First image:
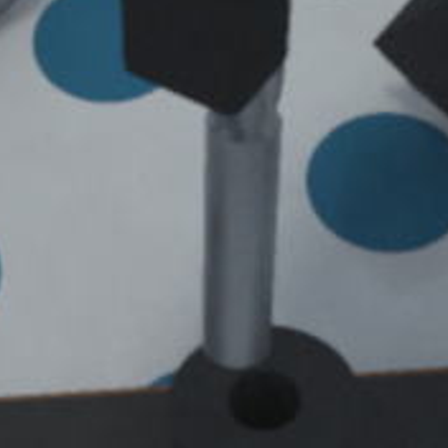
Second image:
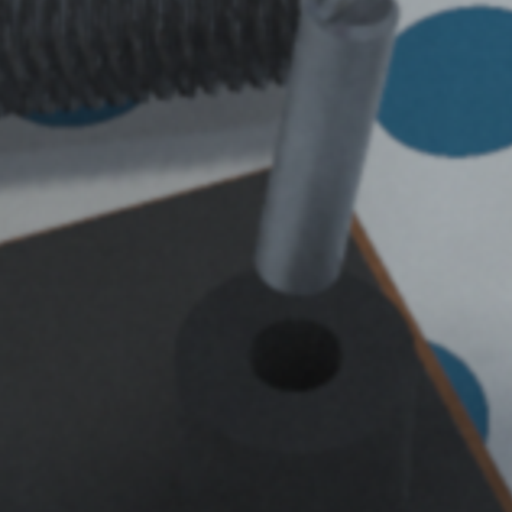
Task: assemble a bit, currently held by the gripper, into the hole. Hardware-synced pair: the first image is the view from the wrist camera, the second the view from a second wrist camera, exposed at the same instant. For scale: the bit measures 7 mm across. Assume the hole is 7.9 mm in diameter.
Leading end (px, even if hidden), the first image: (236, 347)
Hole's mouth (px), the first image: (264, 400)
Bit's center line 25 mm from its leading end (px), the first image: (242, 153)
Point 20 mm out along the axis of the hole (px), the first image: (260, 276)
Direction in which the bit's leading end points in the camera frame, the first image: [-0.02, 0.74, 0.67]
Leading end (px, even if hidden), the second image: (296, 267)
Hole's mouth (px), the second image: (295, 354)
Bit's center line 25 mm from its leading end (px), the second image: (343, 45)
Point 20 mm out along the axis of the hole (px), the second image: (295, 190)
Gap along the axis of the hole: 7.8 mm
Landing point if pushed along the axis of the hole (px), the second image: (296, 328)
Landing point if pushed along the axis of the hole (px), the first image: (238, 393)
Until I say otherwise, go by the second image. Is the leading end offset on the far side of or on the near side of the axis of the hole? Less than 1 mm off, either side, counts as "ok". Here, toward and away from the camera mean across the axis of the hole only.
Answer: Far side
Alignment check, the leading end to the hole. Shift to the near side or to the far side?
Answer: Near side
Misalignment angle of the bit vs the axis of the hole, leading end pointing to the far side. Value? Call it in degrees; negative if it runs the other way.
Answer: 1
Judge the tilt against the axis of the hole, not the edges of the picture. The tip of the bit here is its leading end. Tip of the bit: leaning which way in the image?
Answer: Left
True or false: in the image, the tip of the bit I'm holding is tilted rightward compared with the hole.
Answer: False
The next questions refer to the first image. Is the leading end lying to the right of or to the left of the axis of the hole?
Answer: Left
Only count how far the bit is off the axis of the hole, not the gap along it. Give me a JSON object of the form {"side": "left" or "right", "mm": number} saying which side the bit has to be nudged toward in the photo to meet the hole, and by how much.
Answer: {"side": "right", "mm": 2.7}
